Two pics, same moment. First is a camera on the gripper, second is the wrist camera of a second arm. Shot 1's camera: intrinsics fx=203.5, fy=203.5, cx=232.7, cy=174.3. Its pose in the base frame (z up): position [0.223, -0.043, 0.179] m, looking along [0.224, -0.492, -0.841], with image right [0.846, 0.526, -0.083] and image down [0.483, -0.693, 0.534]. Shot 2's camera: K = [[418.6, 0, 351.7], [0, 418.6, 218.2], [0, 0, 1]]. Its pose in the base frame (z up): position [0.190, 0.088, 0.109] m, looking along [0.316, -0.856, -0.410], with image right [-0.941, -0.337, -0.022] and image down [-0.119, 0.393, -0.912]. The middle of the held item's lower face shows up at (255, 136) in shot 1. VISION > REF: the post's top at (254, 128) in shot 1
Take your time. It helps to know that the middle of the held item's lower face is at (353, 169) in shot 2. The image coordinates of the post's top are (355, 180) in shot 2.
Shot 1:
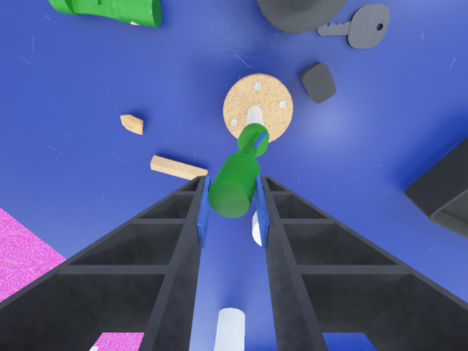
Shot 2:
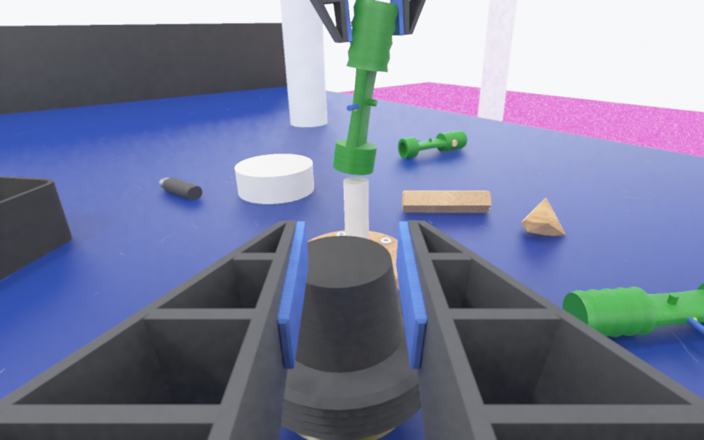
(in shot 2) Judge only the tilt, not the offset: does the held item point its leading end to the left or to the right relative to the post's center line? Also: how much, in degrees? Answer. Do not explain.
9° left

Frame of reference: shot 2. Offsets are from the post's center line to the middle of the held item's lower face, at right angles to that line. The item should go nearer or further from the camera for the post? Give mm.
Nearer, 4.0 mm.

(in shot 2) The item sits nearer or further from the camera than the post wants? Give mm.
Further, 4.0 mm.

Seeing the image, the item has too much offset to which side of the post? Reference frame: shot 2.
The left

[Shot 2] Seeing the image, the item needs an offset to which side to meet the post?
The right

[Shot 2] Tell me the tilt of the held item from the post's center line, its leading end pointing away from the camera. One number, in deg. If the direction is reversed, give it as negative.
-2

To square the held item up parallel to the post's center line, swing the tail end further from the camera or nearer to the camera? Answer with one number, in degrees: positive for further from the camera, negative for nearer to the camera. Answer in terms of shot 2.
-2
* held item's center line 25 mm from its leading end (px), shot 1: (248, 153)
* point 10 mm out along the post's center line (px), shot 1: (255, 133)
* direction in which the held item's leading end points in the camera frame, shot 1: [0.24, -0.52, 0.82]
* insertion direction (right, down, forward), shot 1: [0.08, -0.53, 0.84]
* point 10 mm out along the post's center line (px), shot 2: (355, 158)
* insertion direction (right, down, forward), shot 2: [0.02, 0.91, 0.41]
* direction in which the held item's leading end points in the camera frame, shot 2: [-0.13, 0.92, 0.38]
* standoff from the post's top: 4.1 mm
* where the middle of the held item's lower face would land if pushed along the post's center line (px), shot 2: (353, 177)
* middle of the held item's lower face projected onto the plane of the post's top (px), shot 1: (255, 134)
